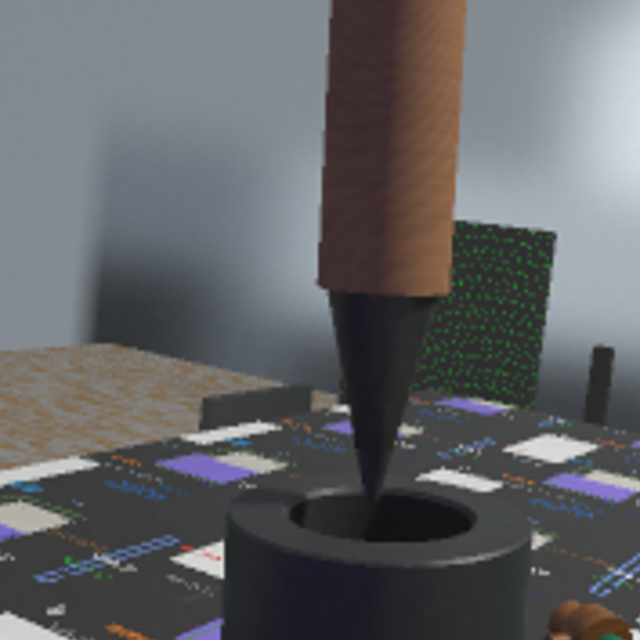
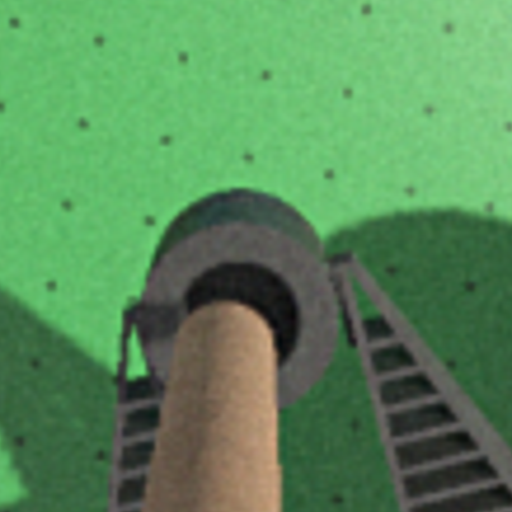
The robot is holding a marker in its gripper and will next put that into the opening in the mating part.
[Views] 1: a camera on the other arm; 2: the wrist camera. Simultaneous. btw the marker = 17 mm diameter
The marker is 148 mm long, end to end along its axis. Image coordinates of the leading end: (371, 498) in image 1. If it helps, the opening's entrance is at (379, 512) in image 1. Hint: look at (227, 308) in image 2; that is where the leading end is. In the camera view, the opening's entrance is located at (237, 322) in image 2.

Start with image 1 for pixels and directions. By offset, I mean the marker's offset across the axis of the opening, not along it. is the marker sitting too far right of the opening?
no
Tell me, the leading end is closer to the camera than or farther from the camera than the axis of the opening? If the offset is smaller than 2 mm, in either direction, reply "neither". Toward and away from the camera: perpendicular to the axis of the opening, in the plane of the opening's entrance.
farther
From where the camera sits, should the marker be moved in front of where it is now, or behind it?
in front
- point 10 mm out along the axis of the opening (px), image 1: (384, 434)
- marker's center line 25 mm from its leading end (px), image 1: (382, 307)
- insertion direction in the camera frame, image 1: [-0.05, 0.99, 0.09]
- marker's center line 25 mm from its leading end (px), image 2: (224, 346)
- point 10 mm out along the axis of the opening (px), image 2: (237, 337)
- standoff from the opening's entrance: 1 mm
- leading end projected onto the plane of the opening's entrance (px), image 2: (227, 307)
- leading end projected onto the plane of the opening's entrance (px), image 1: (371, 504)
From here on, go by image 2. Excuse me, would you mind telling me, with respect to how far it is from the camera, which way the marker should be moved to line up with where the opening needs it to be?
Farther from the camera
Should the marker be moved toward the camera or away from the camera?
away from the camera
